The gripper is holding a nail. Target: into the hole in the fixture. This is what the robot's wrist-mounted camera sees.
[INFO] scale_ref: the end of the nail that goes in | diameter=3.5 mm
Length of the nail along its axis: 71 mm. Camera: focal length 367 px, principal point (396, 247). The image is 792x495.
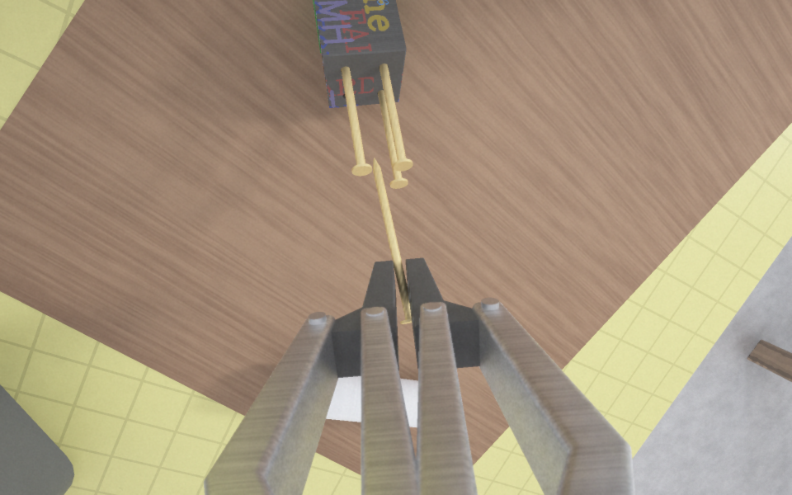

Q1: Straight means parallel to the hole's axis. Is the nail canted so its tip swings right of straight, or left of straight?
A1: Left
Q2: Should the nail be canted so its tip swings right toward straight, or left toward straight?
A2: Right
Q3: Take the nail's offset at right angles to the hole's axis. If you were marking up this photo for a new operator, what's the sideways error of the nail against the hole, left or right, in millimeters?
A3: Right, 7 mm
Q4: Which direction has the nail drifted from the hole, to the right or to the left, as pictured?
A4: It has drifted to the right.
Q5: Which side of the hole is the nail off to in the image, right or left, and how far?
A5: Right, 7 mm
